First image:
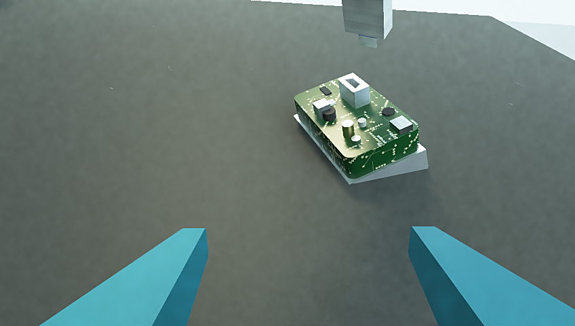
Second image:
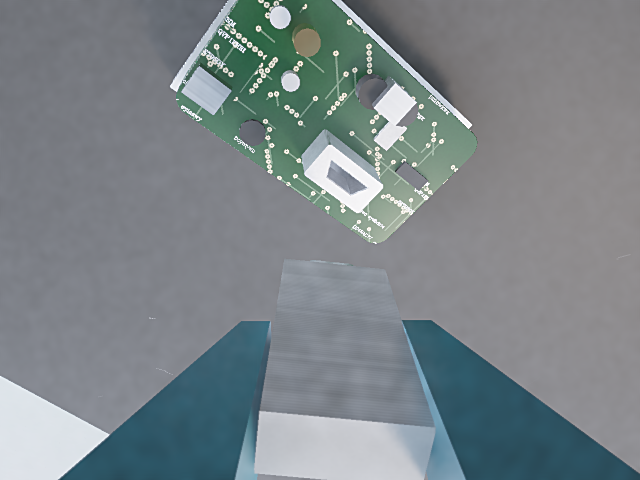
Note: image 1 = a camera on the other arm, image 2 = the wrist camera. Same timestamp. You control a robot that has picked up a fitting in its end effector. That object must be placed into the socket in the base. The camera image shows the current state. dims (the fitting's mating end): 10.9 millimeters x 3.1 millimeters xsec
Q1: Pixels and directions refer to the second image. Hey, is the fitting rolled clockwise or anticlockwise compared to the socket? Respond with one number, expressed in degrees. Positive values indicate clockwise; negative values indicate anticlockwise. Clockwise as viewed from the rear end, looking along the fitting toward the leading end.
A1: -33
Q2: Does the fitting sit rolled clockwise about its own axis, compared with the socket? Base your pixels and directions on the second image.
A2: no
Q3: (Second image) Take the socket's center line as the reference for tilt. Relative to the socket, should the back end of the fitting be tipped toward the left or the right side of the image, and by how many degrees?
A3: Toward the right side, 2 degrees
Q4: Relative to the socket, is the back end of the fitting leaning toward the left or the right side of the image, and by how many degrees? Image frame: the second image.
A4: Toward the left side, 2 degrees
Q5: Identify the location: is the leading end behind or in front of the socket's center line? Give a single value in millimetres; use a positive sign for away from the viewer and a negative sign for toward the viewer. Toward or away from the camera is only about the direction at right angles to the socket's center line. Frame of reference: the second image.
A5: 15.2
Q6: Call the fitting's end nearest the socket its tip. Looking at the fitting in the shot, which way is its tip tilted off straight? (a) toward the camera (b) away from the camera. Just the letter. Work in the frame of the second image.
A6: b
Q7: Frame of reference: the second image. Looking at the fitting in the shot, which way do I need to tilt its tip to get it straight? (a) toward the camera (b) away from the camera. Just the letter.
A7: a
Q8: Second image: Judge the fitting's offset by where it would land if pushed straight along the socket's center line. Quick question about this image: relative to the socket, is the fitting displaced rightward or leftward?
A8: It's displaced leftward.
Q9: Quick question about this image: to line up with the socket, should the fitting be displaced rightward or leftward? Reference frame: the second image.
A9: It should be displaced rightward.
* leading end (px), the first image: [369, 44]
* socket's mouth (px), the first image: [353, 82]
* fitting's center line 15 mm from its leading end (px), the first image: [367, 22]
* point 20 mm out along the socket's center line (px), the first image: [349, 50]
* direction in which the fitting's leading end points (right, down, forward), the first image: [0.21, 0.56, 0.80]
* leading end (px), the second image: [330, 266]
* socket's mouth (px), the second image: [344, 180]
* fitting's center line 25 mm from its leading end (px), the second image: [334, 315]
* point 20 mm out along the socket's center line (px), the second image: [356, 218]
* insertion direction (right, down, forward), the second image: [-0.09, -0.53, 0.84]
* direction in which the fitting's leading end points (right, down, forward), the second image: [0.00, -0.34, 0.94]
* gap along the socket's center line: 14.7 mm
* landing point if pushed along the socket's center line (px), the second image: [324, 236]
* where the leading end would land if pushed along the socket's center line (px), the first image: [370, 68]
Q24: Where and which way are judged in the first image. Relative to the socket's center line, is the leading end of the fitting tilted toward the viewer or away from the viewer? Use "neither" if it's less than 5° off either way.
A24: away
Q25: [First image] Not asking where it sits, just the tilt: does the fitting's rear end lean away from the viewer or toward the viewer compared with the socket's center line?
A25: toward
